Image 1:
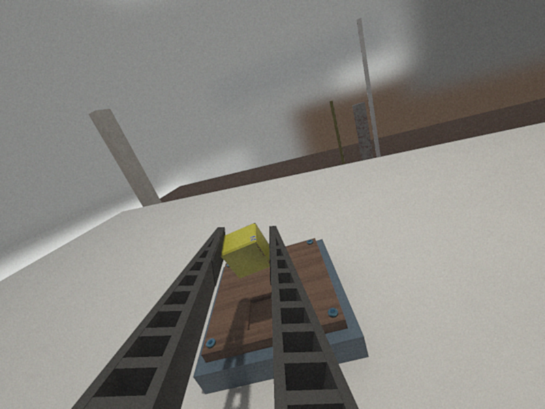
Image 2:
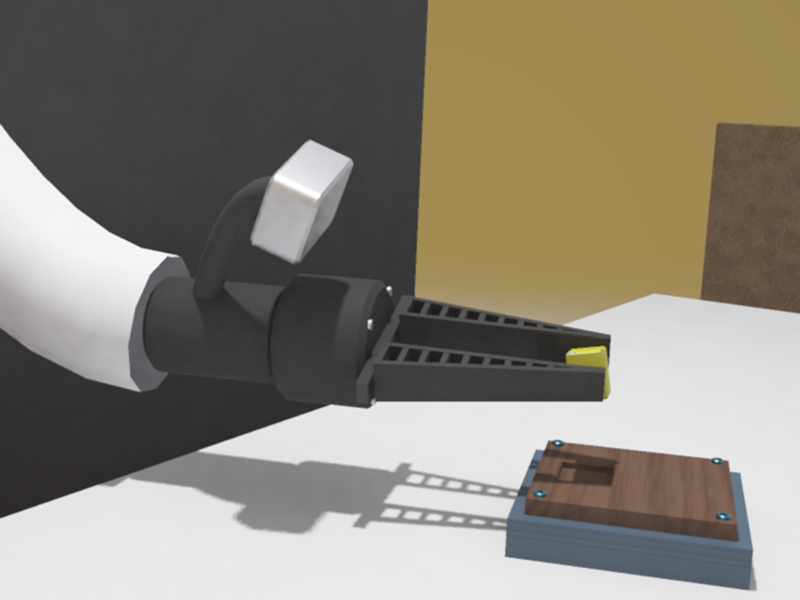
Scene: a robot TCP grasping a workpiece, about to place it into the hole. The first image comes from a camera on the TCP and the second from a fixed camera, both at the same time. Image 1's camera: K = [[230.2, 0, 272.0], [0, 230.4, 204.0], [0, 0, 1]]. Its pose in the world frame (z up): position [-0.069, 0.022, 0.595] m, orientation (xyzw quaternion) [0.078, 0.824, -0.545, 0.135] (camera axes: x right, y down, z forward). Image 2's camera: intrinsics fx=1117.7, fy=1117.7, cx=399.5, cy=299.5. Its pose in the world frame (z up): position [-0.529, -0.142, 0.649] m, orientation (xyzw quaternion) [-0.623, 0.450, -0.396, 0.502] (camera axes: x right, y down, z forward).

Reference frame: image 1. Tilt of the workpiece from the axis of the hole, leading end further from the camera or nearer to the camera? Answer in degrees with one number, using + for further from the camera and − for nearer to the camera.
8
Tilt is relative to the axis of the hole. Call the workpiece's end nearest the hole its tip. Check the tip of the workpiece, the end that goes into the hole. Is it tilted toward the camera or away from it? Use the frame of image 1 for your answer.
Away from it
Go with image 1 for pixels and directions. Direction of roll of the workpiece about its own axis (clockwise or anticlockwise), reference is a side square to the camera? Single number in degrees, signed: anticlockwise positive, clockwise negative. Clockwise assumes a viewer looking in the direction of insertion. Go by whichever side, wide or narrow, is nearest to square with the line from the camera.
-24
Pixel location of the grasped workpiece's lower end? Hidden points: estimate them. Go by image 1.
(256, 262)
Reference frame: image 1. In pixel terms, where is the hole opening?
(268, 307)
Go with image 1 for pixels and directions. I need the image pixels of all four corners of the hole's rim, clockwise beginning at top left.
(249, 299), (287, 289), (291, 317), (246, 328)
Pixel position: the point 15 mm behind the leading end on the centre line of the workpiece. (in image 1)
(244, 246)
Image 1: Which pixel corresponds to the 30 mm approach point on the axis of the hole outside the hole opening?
(253, 273)
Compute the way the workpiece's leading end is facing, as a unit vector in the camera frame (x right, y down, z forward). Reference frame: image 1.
[0.41, 0.75, 0.52]
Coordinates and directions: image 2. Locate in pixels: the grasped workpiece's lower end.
(591, 398)
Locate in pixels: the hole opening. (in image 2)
(585, 471)
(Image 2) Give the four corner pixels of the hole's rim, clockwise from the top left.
(562, 459), (613, 465), (609, 484), (556, 478)
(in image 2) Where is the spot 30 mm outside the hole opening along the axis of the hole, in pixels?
(590, 409)
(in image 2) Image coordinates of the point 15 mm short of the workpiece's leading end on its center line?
(587, 365)
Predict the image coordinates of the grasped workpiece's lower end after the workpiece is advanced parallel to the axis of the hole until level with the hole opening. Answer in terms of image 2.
(585, 474)
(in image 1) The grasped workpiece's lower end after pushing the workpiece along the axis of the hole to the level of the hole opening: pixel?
(274, 305)
